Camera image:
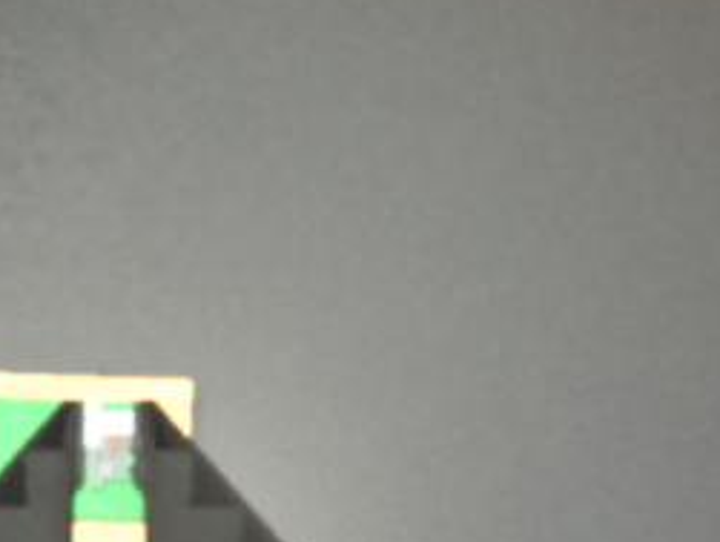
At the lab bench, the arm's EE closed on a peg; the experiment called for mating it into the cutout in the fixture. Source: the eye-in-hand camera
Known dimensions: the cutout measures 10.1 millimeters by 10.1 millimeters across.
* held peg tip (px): (109, 471)
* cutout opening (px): (112, 474)
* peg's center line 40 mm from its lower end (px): (109, 430)
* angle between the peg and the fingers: 41°
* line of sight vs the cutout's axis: 7°
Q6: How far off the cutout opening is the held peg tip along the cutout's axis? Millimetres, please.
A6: Can't tell exactly from nearly end-on: probably 0 to 12 mm. A look from the side would help.
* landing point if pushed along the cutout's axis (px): (109, 474)
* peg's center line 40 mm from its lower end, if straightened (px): (106, 444)
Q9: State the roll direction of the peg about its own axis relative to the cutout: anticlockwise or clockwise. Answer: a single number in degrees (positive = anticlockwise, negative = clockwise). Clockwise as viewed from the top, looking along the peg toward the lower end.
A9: 2
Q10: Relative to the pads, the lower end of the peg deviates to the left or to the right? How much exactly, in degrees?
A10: 0°
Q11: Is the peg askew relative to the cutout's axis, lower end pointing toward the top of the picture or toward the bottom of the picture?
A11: down
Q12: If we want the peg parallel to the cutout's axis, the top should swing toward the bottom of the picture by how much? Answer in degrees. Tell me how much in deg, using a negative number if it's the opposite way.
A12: 4
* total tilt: 4°
